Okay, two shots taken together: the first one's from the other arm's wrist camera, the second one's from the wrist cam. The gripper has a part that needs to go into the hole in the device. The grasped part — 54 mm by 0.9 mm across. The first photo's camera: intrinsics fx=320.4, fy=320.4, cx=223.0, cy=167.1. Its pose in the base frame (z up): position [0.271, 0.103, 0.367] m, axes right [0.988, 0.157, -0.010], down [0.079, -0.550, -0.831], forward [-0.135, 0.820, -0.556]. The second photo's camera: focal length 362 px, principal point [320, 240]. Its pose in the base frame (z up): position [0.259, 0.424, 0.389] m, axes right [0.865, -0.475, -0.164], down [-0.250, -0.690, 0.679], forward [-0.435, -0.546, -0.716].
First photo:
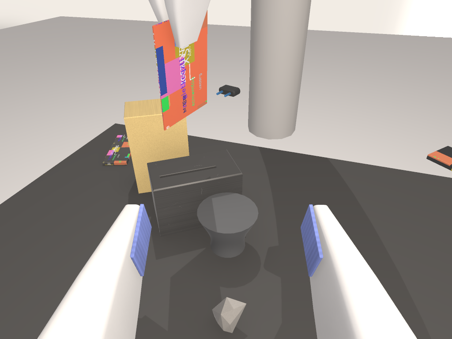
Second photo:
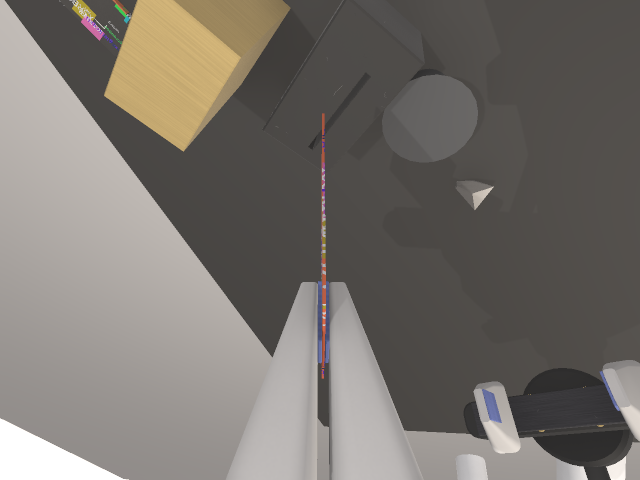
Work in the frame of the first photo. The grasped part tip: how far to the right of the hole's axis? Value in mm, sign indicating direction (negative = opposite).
2.4
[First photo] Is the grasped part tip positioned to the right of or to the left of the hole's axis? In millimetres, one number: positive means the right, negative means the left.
2.4
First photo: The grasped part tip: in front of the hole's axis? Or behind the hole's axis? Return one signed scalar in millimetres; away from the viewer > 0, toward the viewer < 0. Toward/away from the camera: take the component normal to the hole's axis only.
0.4
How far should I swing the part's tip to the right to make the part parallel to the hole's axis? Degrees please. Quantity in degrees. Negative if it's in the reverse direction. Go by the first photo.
1
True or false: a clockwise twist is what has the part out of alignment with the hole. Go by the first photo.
False
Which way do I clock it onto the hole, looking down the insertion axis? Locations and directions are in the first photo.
Clockwise
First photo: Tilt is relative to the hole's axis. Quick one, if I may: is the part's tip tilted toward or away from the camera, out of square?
Away
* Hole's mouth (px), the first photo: [188, 171]
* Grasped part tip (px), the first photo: [186, 116]
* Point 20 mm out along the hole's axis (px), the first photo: [187, 154]
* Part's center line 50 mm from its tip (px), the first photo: [184, 63]
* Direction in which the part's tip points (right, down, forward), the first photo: [-0.04, 0.71, 0.71]
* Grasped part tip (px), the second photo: [322, 166]
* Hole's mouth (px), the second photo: [336, 114]
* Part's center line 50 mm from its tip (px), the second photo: [322, 254]
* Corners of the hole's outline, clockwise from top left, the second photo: [365, 72], [370, 76], [312, 150], [307, 147]
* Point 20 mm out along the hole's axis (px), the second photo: [331, 130]
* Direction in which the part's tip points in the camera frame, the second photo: [0.00, -0.77, 0.63]
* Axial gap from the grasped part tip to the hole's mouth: 59.1 mm
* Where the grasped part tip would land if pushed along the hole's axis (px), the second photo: [339, 111]
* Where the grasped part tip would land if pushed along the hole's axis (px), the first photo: [191, 171]
